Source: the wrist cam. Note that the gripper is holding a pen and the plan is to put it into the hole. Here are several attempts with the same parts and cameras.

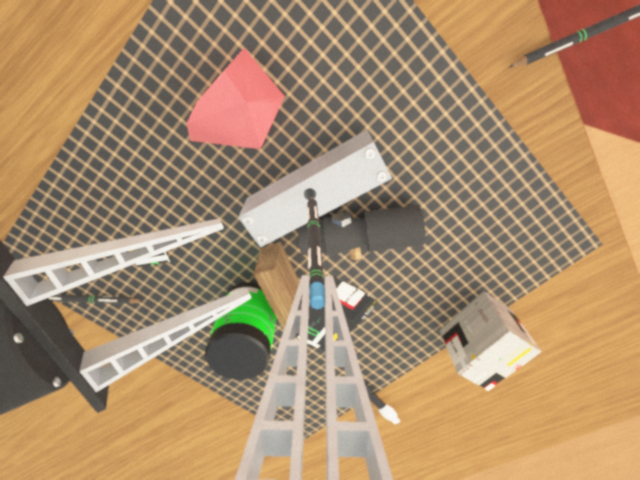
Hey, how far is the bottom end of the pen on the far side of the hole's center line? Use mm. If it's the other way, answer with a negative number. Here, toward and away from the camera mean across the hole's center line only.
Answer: 0.1
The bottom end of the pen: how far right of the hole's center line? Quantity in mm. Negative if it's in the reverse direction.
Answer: 1.6
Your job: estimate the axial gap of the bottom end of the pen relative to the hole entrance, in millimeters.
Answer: 4.8

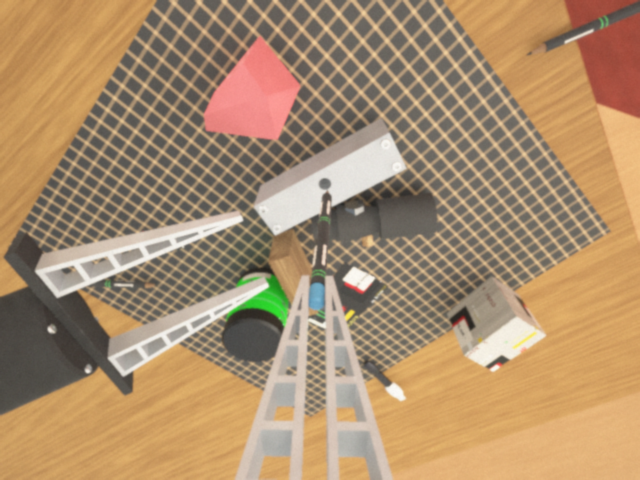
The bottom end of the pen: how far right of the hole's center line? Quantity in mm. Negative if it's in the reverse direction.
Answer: 1.9
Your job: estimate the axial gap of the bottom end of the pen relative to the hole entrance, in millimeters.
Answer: 11.1
